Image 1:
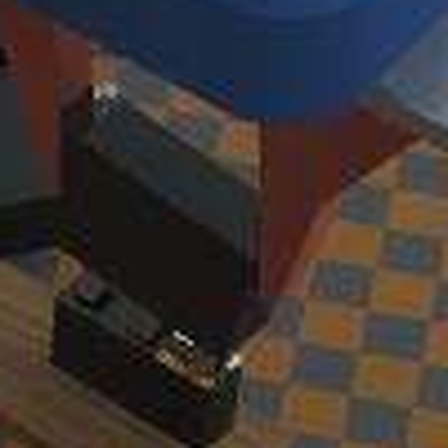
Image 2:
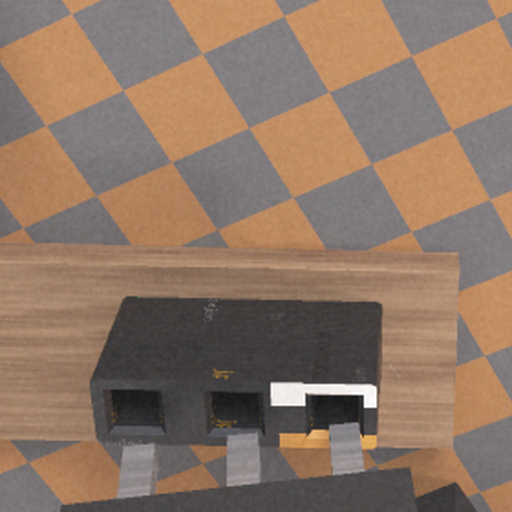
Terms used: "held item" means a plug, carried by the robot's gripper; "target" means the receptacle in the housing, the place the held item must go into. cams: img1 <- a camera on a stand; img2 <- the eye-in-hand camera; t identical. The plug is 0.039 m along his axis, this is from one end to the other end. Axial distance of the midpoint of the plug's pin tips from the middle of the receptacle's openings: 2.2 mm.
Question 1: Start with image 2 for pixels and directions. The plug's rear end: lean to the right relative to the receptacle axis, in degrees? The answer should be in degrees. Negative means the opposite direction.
8

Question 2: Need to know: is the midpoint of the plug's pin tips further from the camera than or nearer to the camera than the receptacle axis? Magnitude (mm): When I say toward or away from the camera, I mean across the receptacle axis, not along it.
further, 2.4 mm

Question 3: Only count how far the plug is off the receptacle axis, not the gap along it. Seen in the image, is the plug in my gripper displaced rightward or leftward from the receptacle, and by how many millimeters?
Rightward, 1.8 mm

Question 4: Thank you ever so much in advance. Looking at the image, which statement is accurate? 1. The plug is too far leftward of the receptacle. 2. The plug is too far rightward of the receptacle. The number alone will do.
2
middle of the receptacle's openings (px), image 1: (148, 327)
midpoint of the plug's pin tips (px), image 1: (145, 330)
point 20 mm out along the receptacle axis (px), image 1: (156, 242)
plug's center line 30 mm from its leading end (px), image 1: (178, 214)
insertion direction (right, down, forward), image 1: [-0.06, 0.74, 0.67]
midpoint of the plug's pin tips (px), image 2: (243, 445)
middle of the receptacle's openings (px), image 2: (234, 414)
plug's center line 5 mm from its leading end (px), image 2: (243, 476)
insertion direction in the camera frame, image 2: [0.00, -0.44, 0.90]
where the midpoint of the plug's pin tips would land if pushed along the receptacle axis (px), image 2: (246, 432)
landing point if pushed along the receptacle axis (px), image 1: (144, 339)

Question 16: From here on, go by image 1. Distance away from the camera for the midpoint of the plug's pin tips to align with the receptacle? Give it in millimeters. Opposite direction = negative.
3.0

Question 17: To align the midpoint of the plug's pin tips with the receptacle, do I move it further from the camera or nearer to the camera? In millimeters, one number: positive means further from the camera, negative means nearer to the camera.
3.0
